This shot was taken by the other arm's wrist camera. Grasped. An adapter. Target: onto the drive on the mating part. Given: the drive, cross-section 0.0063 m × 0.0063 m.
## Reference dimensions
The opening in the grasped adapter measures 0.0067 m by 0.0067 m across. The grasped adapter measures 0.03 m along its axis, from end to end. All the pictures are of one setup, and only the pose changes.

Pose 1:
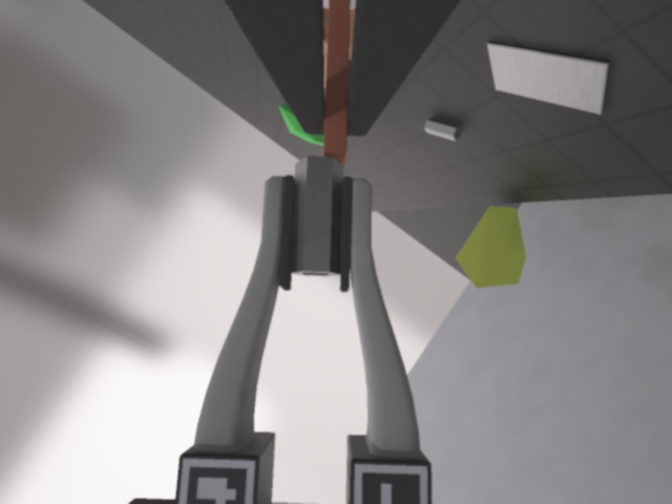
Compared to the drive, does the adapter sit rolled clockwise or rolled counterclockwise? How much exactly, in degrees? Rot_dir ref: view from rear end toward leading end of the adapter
clockwise, 3 degrees
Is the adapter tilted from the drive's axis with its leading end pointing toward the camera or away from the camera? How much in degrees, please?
toward, 3 degrees
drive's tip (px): [334, 163]
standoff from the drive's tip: 0.5 mm

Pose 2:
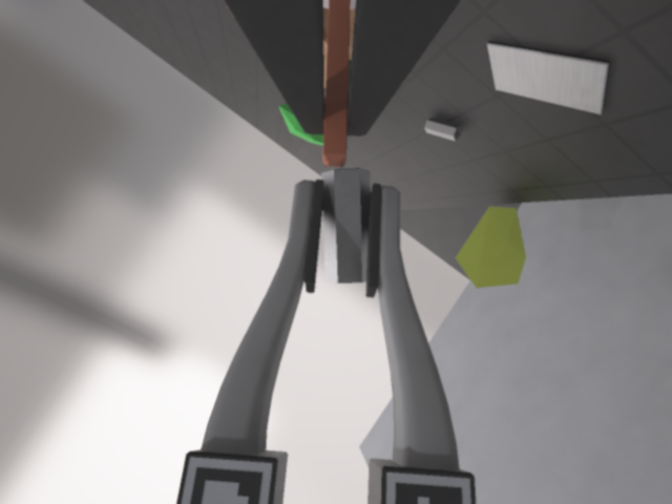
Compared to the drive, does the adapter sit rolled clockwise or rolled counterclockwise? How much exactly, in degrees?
0 degrees
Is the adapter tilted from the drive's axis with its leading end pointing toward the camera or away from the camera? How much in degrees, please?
toward, 17 degrees
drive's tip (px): [334, 163]
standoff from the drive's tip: 2.0 mm

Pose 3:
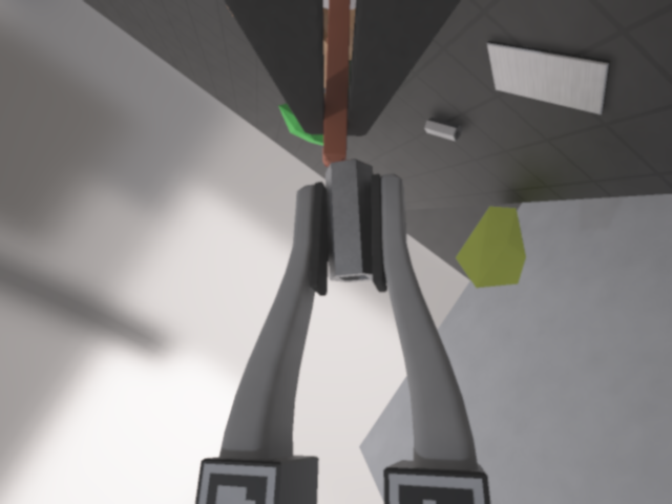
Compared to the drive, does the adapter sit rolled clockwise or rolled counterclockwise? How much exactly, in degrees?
counterclockwise, 17 degrees
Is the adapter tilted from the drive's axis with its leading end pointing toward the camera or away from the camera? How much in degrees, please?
away, 1 degree
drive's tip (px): [334, 163]
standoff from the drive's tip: 1.6 mm
